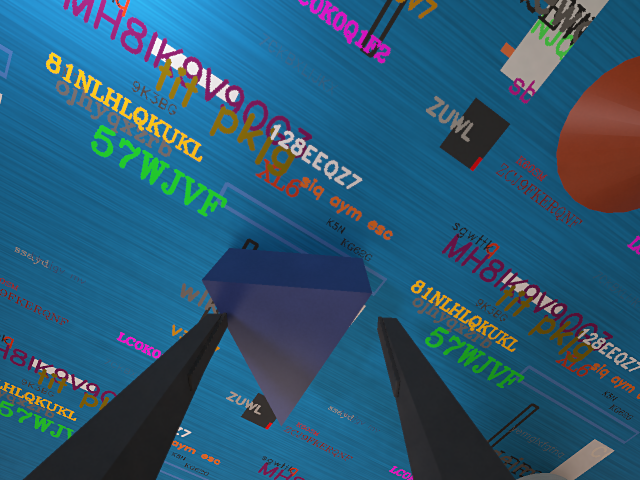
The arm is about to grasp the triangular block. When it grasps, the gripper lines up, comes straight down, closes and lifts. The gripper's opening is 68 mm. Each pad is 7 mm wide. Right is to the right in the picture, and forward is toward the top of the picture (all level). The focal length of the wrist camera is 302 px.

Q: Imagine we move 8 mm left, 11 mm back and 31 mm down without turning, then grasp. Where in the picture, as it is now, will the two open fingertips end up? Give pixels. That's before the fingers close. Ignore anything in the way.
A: (232, 304) and (353, 306)

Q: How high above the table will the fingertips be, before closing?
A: 10 mm

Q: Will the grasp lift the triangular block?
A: Yes.

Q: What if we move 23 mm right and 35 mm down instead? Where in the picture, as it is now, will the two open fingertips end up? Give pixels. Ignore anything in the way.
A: (287, 283) and (409, 286)
